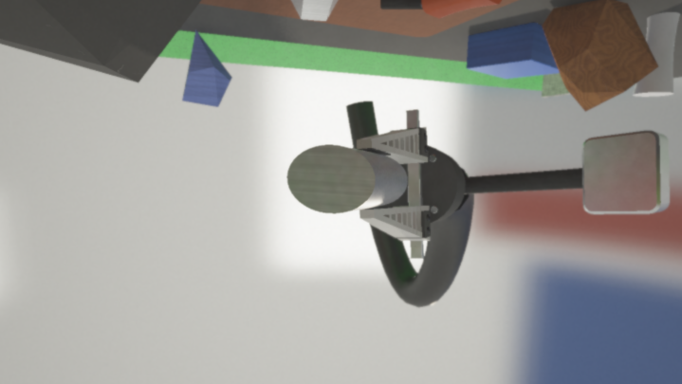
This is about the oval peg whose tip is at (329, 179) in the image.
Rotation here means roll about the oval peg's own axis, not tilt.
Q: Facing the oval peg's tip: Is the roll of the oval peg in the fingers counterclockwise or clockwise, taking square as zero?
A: clockwise
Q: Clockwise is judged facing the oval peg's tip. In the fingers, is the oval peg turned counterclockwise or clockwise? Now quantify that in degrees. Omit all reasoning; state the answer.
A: 6° clockwise
